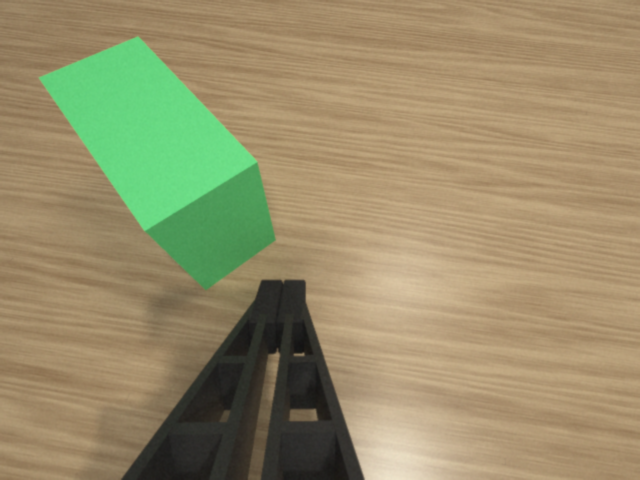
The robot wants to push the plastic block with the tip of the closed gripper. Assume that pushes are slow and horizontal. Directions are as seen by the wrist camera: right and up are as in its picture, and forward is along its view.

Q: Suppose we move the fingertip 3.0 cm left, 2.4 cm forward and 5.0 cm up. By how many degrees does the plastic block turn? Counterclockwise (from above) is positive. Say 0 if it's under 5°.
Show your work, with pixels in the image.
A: The push goes from (283, 293) to (220, 166).
In the image, it goes mostly up.
The center of mass is at (173, 170). Projected to the push's height, it's at (149, 131).
The push's line passes right of the center of mass.
Pushing up, right of the center of mass, turns it counterclockwise.
Answer: 7

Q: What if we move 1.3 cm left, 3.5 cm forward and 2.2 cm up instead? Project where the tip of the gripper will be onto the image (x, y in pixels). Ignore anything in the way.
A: (263, 232)

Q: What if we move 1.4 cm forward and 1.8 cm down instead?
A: (287, 332)
